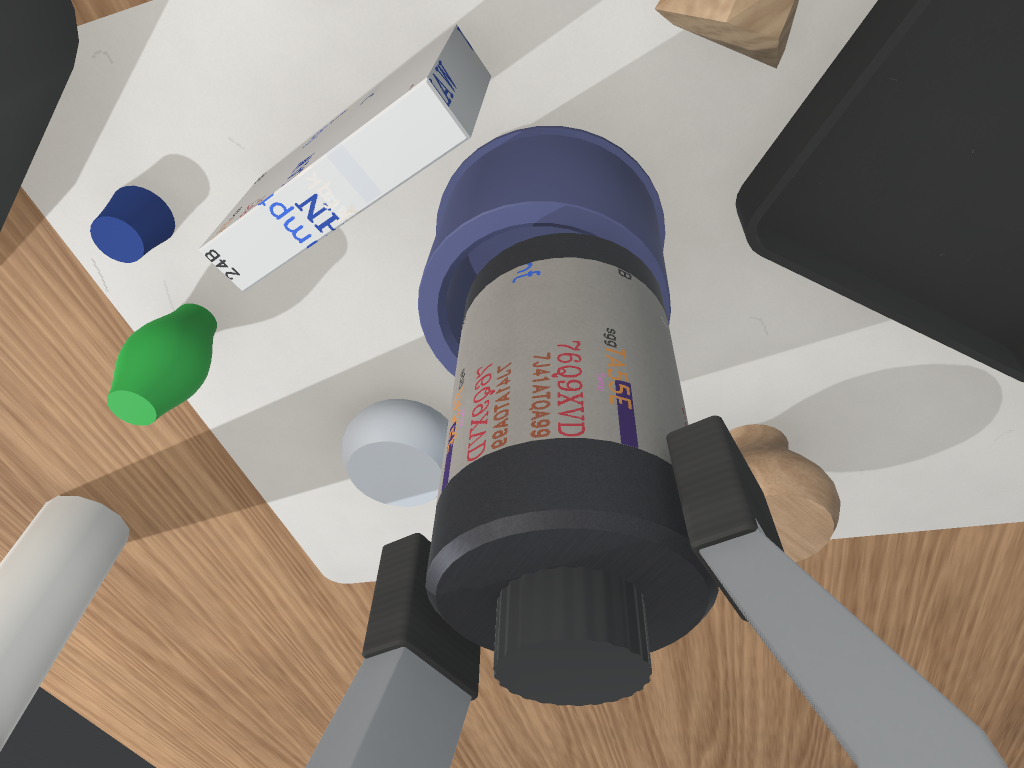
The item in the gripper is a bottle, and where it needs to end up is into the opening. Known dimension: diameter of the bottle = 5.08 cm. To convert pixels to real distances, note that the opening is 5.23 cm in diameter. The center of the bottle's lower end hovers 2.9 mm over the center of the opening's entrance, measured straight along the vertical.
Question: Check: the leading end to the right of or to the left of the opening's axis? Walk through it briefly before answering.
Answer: Leading end at (563, 314), opening at (542, 318)
Gap along the axis ≈ 2.9 mm
Pushed straight in, it lands at (563, 308)
Its miss has a component of 20.7 px to the right
Scale that way ≈ 3.79 px/mm
Offset = 20.7 / 3.79 = 5.5 mm
Answer: Right
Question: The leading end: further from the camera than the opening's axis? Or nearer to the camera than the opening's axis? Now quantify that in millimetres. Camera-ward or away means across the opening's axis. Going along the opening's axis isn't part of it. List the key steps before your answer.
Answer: Leading end at (563, 314), opening at (542, 318)
Gap along the axis ≈ 2.9 mm
Pushed straight in, it lands at (563, 308)
Its miss has a component of 12.1 px nearer to the camera
Scale that way ≈ 3.12 px/mm
Offset = 12.1 / 3.12 = 3.9 mm
Answer: 3.9 mm nearer
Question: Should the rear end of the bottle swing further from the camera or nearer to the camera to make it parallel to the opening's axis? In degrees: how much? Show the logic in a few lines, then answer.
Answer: If it were straight, the bottle would be seen about 35° from end-on
It's seen about 38° from end-on
Its rear end leans 38 - 35 = 3° further from the camera, so its leading end points nearer to the camera
Answer: 3 degrees nearer
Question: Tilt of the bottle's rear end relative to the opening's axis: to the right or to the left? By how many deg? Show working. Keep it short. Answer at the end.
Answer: Leading end at (563, 314)
50 mm back along its center line: (567, 464)
If it were straight, that would be at (557, 456)
The difference has a component of 10.8 px to the right
At about 4.9 px/mm, that's 10.8 / 4.9 = 2.2 mm
Its rear end leans asin(2.2 / 50) = 3° that way, so its leading end points to the left
Answer: 3 degrees right
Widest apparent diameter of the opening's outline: 197 px
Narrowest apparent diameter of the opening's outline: 161 px
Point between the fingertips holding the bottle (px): (564, 521)
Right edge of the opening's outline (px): (641, 324)
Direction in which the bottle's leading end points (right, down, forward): [0.04, -0.69, 0.72]
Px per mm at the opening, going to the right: 3.8
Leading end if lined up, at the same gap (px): (541, 325)
